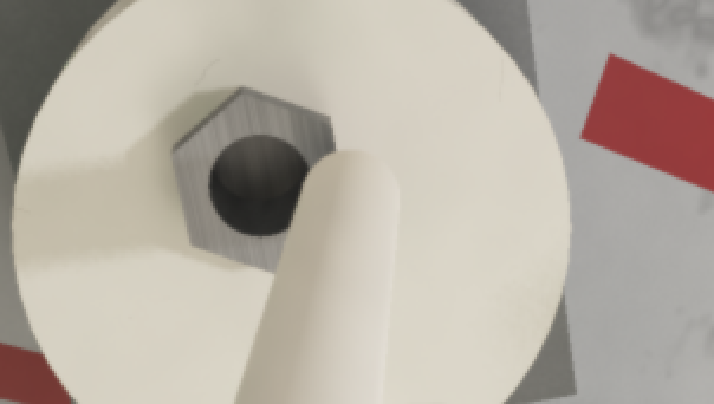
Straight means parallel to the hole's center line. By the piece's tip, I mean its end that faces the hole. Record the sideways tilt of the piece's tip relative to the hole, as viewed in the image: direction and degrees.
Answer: Right, 6°
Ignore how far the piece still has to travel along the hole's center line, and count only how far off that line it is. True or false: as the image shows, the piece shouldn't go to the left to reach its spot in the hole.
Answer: False
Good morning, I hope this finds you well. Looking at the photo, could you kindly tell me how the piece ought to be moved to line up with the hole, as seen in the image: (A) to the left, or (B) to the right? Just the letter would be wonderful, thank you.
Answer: A
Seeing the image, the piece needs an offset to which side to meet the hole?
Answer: The left
